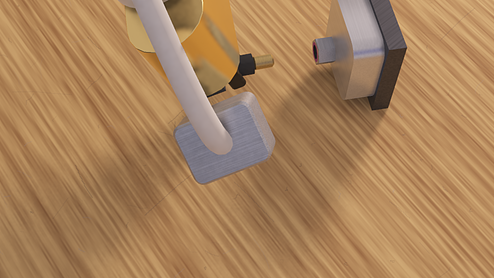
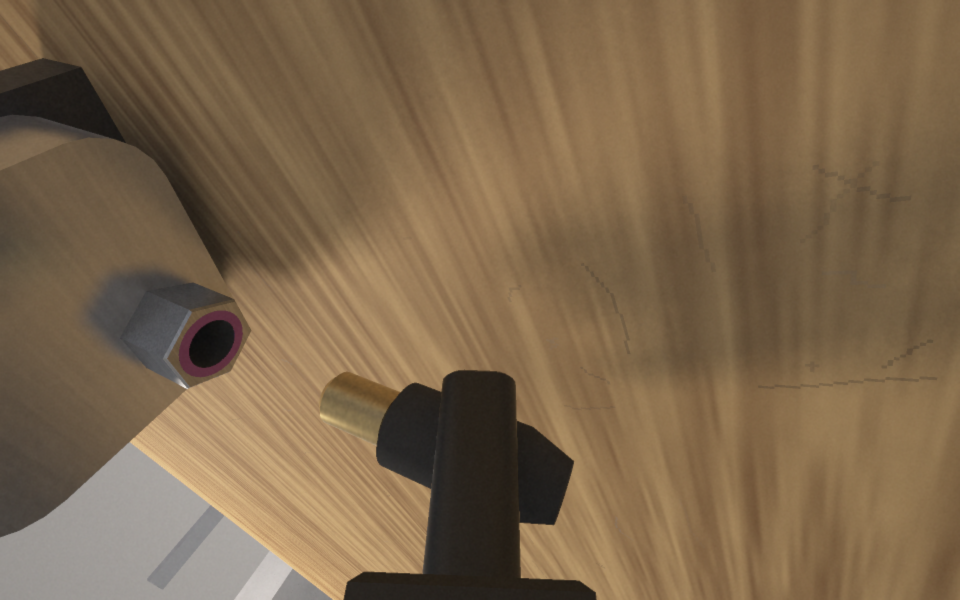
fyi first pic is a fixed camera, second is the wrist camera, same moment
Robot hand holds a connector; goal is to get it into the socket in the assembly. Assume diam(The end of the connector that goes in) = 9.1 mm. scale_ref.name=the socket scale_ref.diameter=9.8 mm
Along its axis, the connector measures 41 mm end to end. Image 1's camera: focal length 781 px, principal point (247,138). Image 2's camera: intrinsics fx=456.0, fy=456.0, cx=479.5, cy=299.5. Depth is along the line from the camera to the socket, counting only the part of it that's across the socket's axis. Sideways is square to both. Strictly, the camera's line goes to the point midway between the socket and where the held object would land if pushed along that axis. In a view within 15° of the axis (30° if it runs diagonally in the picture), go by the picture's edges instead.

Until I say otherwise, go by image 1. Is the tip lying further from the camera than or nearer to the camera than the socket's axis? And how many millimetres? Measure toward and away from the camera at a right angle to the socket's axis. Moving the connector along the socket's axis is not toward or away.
Nearer, 1.0 mm
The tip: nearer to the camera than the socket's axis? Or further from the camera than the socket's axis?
Nearer
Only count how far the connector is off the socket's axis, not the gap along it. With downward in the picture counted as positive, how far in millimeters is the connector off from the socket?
+1.2 mm
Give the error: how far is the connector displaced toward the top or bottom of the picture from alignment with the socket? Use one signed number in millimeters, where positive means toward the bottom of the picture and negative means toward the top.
+1.2 mm
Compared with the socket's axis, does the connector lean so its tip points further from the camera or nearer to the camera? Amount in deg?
Further, 1 degree
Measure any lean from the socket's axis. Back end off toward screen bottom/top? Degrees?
Toward screen bottom, 2°
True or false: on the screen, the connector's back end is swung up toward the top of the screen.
False
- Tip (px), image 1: (273,59)
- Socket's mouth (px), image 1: (315,52)
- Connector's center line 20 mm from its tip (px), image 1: (243,65)
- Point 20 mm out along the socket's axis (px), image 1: (286,56)
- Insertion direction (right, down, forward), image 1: [0.98, -0.15, 0.12]
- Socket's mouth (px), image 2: (212,343)
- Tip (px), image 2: (332,394)
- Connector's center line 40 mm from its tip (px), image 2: (557,489)
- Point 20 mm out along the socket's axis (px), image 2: (293,380)
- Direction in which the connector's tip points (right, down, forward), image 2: [-0.91, -0.27, 0.33]
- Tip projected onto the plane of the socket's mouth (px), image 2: (208,338)
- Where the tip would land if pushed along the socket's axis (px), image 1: (315,53)
